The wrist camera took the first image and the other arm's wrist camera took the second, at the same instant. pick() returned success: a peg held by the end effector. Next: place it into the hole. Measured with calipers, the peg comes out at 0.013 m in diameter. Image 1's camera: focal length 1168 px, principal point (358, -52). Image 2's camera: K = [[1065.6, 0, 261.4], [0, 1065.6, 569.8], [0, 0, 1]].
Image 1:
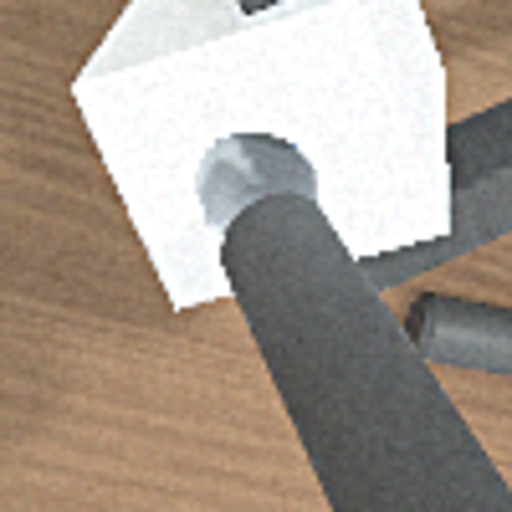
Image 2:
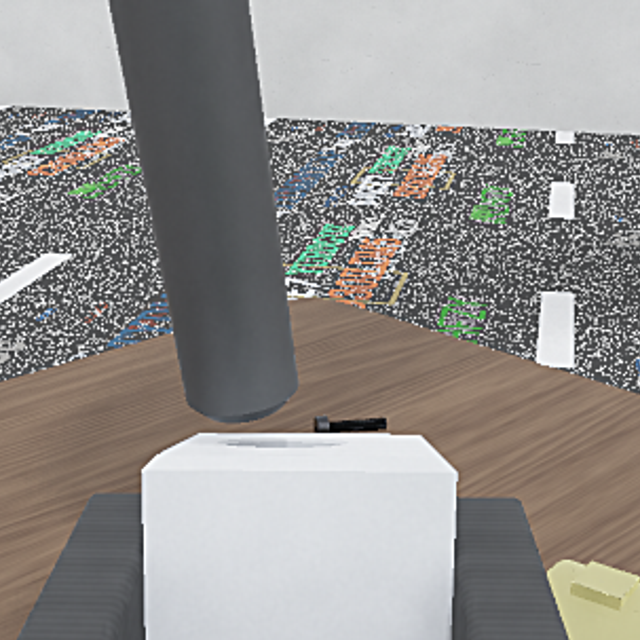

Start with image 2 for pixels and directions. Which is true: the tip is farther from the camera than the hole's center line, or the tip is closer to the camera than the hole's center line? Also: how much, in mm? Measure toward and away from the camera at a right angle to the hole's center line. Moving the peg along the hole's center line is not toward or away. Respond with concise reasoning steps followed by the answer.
Image 2: tip at (244, 405), hole at (282, 442)
Image 1: tip at (272, 237), hole at (255, 188)
Let g be the gap along the axis, d the offset away from image 2's camera, and s the offset to the right in image 2
s ≈ -4.4 mm
In image 2 it looks 4.3 mm out along the axis: 1.0 g + 0.08 d = 4.3
In image 1 it looks 3.4 mm across the axis (right is positive): -0.76 d - 0.65 s = 3.4
Solving: g = 4.4 mm, d = -0.7 mm
=> closer, 0.7 mm

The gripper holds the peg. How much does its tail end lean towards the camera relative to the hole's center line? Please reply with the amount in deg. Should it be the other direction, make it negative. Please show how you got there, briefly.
If it were straight, the peg would be seen about 88° from end-on
It's seen about 66° from end-on
Its tail end leans 88 - 66 = 22° closer to the camera, so its tip points farther from the camera
=> 22

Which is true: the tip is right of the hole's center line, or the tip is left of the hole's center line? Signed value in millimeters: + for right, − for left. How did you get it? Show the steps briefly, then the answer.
Tip at (244, 405), hole at (282, 442)
Gap along the axis ≈ 4.3 mm
Pushed straight in, it lands at (244, 442)
Its miss has a component of 37.9 px left
Scale that way ≈ 8.62 px/mm
Offset = 37.9 / 8.62 = 4.4 mm
=> -4.4

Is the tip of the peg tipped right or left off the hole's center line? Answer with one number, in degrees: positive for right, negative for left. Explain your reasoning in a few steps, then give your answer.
Tip at (244, 405)
30 mm back along its center line: (200, 130)
If it were straight, that would be at (244, 127)
The difference has a component of 40.1 px left
At about 9.57 px/mm, that's 40.1 / 9.57 = 4.2 mm
Its tail end leans asin(4.2 / 30) = 8° that way, so its tip points right
=> 8
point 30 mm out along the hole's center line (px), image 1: (206, 354)
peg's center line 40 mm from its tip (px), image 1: (405, 476)
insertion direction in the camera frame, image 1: [0.06, -0.31, 0.95]
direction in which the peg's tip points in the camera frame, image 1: [-0.34, -0.27, 0.90]
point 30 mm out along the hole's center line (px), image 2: (283, 170)
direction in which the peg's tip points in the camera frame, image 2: [0.14, 0.83, 0.54]
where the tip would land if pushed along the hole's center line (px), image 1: (277, 217)

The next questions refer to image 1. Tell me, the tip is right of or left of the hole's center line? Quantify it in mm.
right, 3.4 mm
